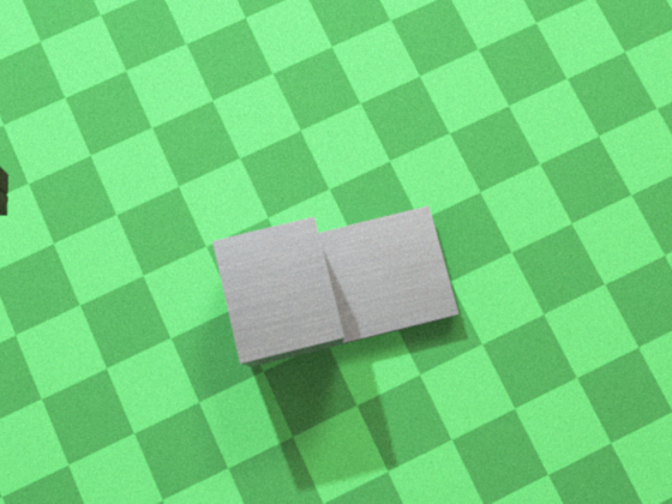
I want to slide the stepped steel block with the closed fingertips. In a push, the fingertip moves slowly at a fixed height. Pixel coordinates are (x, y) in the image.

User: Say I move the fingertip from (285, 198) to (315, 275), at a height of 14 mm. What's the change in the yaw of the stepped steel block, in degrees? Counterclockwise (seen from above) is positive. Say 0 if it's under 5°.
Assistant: -18
